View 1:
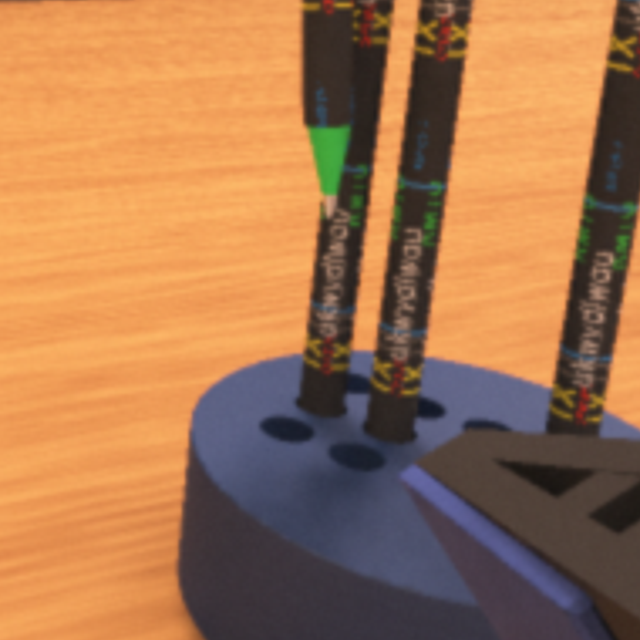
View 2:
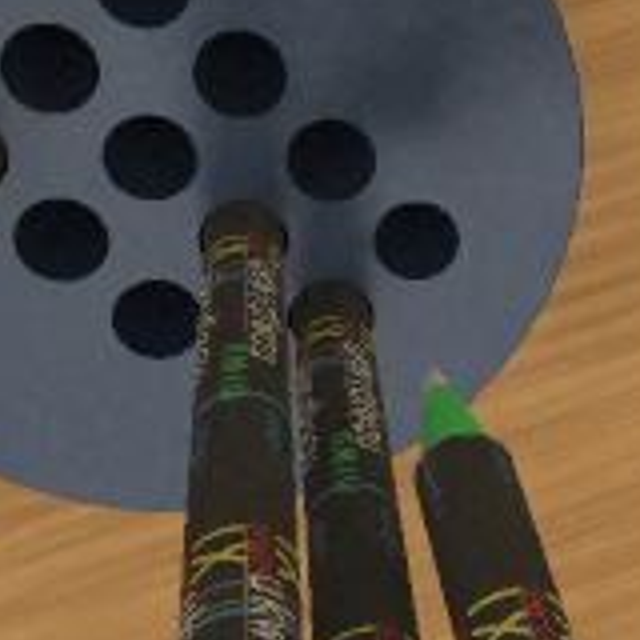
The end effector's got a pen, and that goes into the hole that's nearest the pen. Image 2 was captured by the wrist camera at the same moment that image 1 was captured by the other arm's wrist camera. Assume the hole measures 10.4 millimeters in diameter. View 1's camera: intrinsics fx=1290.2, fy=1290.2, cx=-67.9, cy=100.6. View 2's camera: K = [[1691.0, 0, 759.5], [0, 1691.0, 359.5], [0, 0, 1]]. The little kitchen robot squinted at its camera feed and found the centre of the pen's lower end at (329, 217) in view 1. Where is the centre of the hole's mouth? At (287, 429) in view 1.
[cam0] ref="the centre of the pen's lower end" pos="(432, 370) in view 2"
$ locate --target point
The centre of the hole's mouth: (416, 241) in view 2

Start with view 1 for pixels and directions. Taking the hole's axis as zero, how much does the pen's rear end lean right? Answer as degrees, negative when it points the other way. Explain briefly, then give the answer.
Leading end at (329, 217)
30 mm back along its center line: (327, 55)
If it were straight, that would be at (347, 58)
The difference has a component of 20.7 px left
At about 5.81 px/mm, that's 20.7 / 5.81 = 3.6 mm
Its rear end leans asin(3.6 / 30) = 7° that way, so its leading end points right
Answer: -7
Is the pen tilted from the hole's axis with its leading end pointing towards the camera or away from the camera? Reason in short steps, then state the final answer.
If it were straight, the pen would be seen about 72° from end-on
It's seen about 79° from end-on
Its rear end leans 79 - 72 = 7° away from the camera, so its leading end points towards the camera
Answer: Towards
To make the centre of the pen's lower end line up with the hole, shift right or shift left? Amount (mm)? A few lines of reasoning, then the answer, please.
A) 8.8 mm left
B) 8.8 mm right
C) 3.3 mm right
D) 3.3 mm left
Leading end at (329, 217), hole at (287, 429)
Gap along the axis ≈ 44.8 mm
Pushed straight in, it lands at (304, 437)
Its miss has a component of 17.8 px right
Scale that way ≈ 5.41 px/mm
Offset = 17.8 / 5.41 = 3.3 mm
Answer: D
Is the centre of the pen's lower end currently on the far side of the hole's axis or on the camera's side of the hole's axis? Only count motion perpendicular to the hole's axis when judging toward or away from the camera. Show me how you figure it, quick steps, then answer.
View 1: leading end at (329, 217), hole at (287, 429)
View 2: leading end at (432, 370), hole at (416, 241)
Let g be the gap along the axis, d the offset away from view 1's camera, and s the offset to the right in view 1
s ≈ 3.3 mm
In view 1 it looks 39.0 mm out along the axis: 0.89 g + 0.45 d = 39.0
In view 2 it looks 12.7 mm out along the axis: 0.36 g + 0.77 d - 0.52 s = 12.7
Solving: g = 45.0 mm, d = -2.3 mm
Answer: Camera's side
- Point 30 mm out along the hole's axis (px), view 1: (303, 285)
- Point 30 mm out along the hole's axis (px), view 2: (440, 339)
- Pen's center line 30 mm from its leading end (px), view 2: (490, 562)
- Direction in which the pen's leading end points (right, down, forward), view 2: [-0.32, -0.54, 0.78]
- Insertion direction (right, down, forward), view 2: [-0.26, -0.41, 0.87]
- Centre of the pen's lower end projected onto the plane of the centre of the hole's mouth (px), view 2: (397, 216)
